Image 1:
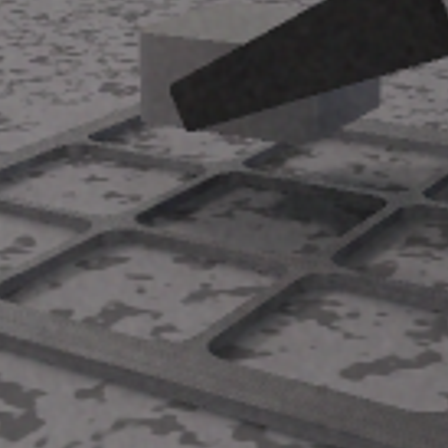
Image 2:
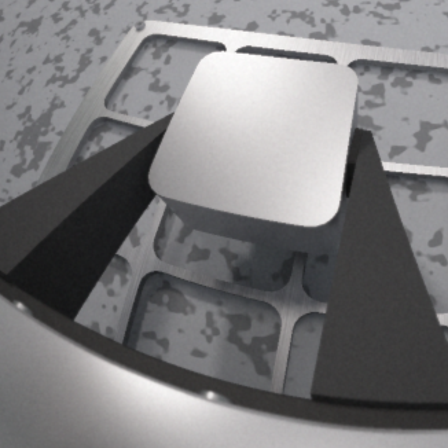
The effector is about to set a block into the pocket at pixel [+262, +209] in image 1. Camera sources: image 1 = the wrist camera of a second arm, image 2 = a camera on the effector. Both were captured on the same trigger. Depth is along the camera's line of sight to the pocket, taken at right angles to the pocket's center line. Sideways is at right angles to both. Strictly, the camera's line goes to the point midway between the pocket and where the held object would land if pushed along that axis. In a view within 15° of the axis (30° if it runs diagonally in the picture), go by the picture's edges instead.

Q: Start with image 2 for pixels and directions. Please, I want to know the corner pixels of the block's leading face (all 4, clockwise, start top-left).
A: (222, 95), (360, 112), (341, 257), (175, 224)

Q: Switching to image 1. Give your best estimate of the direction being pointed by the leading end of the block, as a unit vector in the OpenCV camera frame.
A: [0.01, 0.95, 0.31]

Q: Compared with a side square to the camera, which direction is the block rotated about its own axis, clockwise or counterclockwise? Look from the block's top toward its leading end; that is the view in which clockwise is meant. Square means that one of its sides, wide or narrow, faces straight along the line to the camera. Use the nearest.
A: clockwise

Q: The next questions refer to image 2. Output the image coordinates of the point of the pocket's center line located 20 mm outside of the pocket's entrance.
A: (214, 186)

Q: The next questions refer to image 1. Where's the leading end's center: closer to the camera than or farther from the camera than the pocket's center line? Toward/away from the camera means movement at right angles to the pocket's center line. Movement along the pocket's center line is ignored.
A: farther

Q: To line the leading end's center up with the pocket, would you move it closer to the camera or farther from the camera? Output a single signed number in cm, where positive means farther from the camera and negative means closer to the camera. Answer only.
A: -1.94

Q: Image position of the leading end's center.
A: (262, 111)

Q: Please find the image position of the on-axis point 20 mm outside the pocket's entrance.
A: (263, 134)

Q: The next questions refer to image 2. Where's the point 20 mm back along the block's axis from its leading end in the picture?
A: (258, 133)

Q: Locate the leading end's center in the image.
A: (271, 167)

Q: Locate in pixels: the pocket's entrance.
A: (231, 210)

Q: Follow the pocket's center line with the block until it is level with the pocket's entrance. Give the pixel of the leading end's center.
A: (282, 195)

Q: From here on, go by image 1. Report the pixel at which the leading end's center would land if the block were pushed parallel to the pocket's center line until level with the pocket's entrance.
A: (261, 186)

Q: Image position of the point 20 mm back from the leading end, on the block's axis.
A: (263, 37)
